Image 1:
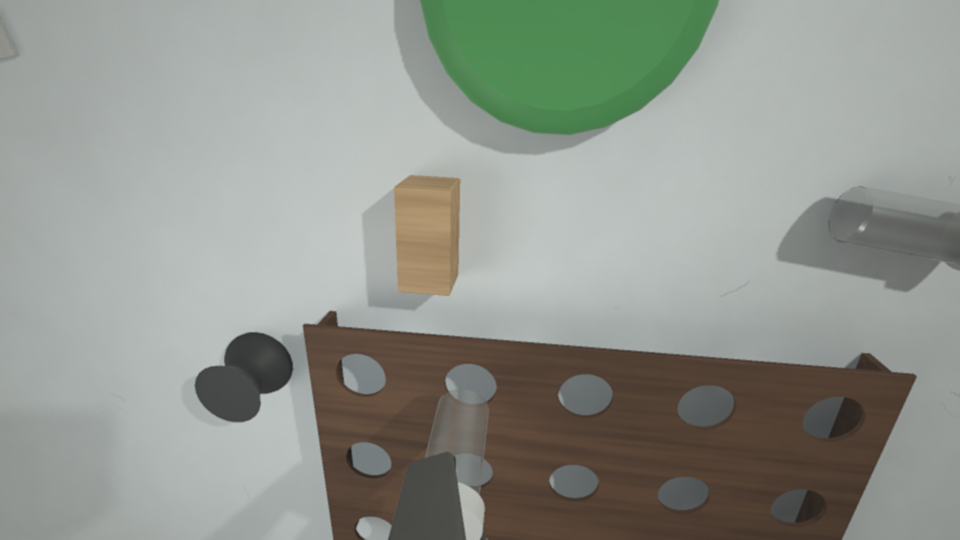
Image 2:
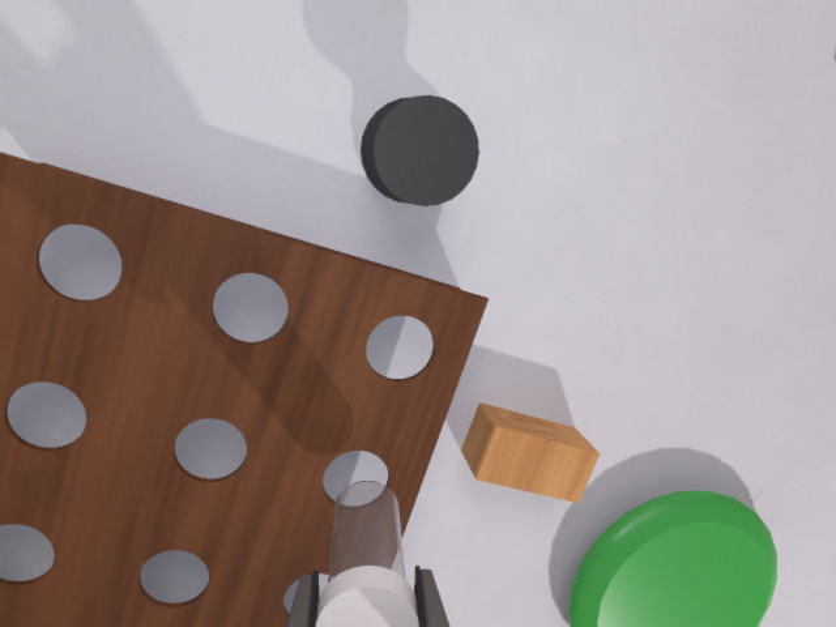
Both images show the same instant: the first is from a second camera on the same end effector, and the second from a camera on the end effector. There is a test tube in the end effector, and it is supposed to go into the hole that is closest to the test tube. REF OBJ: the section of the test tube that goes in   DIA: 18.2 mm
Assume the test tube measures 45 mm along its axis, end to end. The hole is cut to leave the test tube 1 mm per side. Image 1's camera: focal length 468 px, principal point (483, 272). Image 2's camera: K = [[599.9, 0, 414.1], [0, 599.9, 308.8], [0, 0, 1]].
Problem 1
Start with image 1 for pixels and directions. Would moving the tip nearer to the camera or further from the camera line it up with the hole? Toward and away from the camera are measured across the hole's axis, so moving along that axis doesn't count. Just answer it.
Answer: further

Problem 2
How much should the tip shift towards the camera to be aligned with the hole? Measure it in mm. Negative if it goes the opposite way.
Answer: -1.6

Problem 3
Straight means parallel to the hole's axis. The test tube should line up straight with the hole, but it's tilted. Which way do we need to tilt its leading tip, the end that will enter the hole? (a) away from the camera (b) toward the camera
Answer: a

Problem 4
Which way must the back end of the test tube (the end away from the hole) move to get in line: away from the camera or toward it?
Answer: Toward it

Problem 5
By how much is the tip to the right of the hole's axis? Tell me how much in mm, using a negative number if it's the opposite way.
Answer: -0.6

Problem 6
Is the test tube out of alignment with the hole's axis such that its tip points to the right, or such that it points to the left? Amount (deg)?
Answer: left, 3 deg

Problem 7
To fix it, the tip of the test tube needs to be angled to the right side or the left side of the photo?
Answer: It needs to be angled to the right side.

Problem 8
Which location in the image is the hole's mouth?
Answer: (470, 386)

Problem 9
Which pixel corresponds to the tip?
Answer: (463, 406)

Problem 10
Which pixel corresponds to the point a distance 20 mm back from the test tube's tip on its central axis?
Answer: (455, 451)

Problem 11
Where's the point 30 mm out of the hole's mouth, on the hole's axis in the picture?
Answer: (457, 441)

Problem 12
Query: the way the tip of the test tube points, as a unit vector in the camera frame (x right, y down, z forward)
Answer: [0.09, -0.47, 0.88]

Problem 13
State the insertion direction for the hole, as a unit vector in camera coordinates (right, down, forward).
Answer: [0.12, -0.38, 0.92]

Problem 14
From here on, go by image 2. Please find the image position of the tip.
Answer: (366, 507)

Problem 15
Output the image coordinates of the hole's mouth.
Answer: (356, 480)

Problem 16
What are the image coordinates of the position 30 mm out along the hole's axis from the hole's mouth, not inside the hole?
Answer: (365, 541)

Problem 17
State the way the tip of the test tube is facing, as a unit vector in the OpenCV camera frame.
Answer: [-0.08, -0.25, 0.96]

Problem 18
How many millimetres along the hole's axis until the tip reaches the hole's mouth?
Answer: 14.4 mm

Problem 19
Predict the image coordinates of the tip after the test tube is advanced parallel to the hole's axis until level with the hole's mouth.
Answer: (361, 480)

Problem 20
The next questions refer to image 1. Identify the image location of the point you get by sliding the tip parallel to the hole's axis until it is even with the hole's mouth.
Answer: (469, 382)
